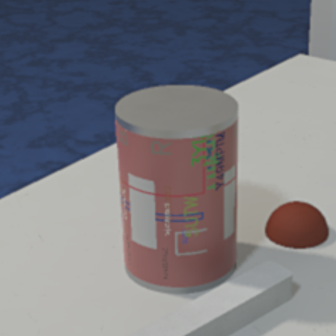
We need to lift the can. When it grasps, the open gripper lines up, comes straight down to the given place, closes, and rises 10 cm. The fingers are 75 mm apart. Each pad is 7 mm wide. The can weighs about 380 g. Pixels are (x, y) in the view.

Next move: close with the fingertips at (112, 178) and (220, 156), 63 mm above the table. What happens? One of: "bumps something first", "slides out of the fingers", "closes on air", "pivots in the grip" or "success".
success
